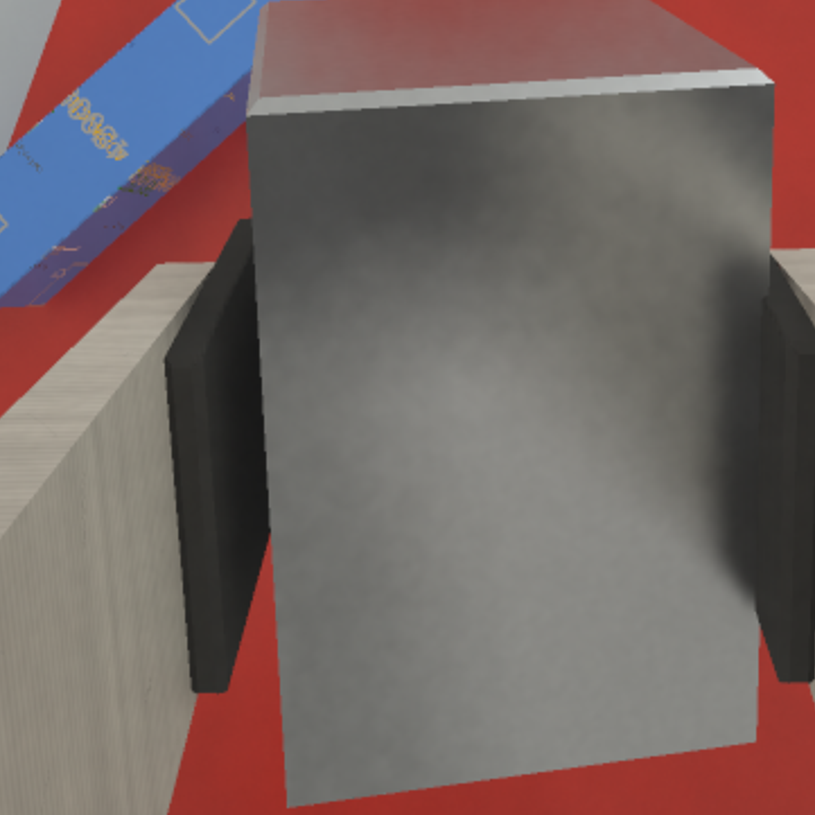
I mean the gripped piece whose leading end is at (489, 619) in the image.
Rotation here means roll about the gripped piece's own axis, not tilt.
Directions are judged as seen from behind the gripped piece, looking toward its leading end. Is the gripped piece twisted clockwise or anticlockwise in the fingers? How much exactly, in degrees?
anticlockwise, 9°
